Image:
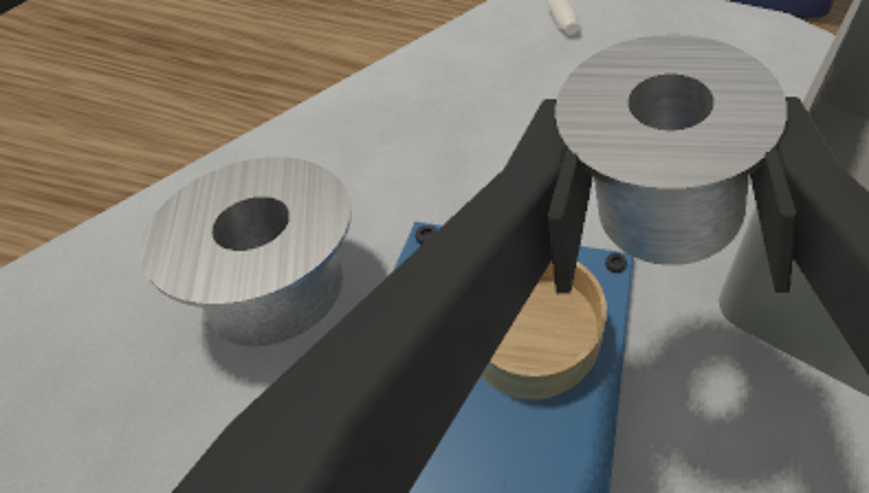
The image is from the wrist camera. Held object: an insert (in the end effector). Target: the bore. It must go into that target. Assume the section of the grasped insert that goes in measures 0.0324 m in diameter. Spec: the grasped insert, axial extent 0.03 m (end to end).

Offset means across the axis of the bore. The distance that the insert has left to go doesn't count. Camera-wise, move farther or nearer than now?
Nearer

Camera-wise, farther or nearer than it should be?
Farther

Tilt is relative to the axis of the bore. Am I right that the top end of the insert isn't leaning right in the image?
Yes

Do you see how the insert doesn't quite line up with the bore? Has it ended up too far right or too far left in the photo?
It's ended up too far right.
